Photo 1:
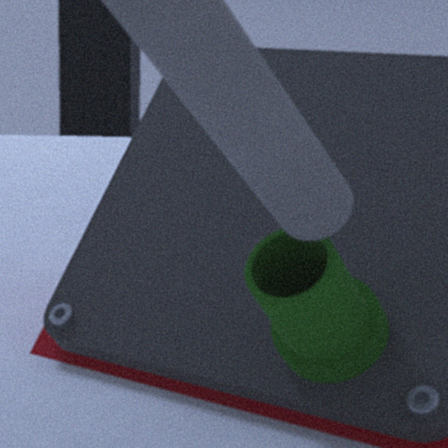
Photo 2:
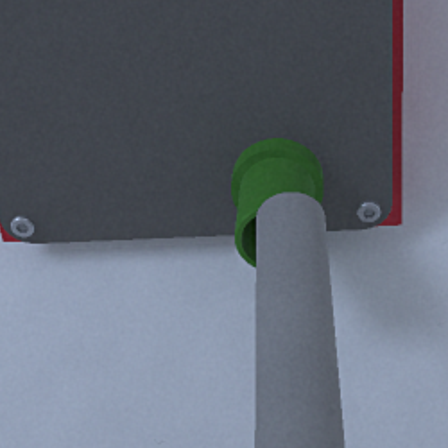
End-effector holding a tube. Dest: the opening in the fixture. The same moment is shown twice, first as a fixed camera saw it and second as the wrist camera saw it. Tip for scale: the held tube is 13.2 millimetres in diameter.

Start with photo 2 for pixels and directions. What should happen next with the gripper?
Tilt the tube's rear end 2 deg left and 7 deg closer to the camera, pivoting on its tip. Shift the tube 2.9 mm left and 9.0 mm farther from the camera. Then push it straight in.
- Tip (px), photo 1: (315, 206)
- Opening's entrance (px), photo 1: (288, 264)
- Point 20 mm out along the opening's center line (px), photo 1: (248, 200)
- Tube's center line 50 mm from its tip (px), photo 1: (201, 50)
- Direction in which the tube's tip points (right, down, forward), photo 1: [0.55, 0.46, 0.70]
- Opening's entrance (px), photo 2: (275, 240)
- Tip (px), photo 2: (290, 219)
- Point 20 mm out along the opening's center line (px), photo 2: (272, 300)
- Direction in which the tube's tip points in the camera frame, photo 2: [-0.05, -0.62, 0.78]
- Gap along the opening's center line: 6.3 mm
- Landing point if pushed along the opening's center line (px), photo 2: (291, 202)
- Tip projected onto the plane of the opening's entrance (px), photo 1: (326, 226)
